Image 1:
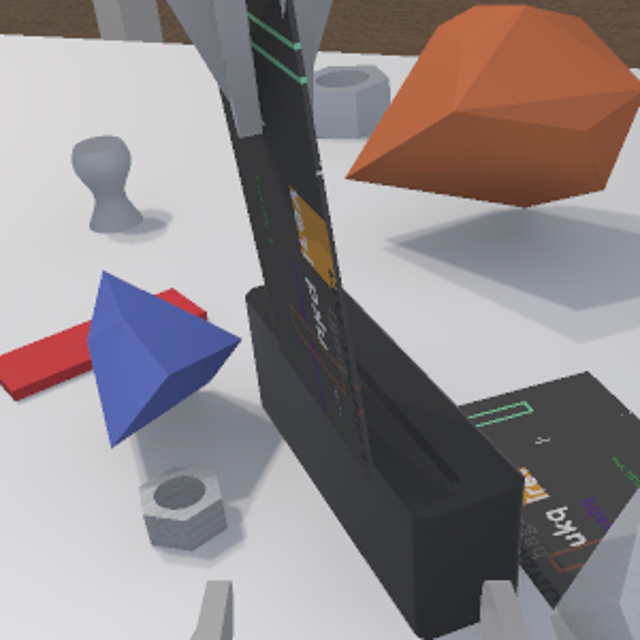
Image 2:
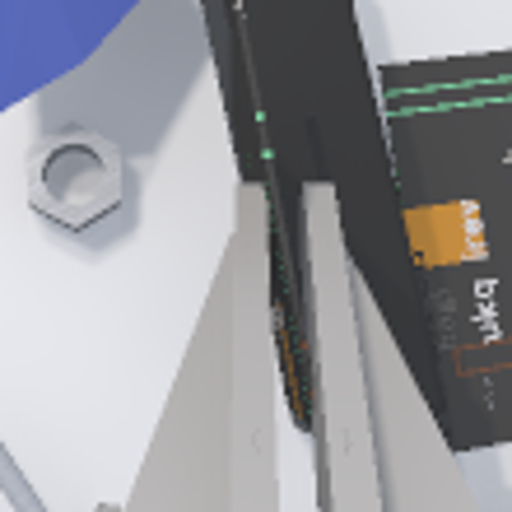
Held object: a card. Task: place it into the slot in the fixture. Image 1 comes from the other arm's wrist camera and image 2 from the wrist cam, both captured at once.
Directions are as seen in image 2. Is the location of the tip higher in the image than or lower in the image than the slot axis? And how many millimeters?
Lower, 0.1 mm
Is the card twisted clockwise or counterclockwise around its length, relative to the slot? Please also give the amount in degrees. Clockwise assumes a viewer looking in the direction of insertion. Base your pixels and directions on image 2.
Clockwise, 1 degree
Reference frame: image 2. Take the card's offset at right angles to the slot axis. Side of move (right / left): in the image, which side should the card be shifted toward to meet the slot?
Right
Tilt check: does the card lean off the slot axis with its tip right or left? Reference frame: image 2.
Right
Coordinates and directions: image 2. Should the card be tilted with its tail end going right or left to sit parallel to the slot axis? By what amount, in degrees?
Right, 5 degrees
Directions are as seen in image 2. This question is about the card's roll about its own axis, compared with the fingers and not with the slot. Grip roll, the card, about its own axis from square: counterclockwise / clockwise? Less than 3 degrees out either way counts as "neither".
Counterclockwise
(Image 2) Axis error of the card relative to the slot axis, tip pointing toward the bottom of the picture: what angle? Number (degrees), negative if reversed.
-1
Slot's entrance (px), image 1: (394, 410)
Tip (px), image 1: (323, 409)
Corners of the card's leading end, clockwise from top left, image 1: (282, 353), (285, 352), (372, 476), (368, 477)
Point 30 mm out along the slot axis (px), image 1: (389, 284)
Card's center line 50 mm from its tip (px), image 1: (276, 184)
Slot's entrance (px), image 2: (341, 256)
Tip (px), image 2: (260, 255)
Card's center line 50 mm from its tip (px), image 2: (268, 230)
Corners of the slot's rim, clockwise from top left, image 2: (303, 114), (314, 112), (379, 400), (368, 403)
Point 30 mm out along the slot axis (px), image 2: (373, 240)
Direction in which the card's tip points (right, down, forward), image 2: [0.00, 0.20, 0.98]
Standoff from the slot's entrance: 3.6 mm
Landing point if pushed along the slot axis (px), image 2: (258, 257)
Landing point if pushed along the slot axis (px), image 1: (324, 423)
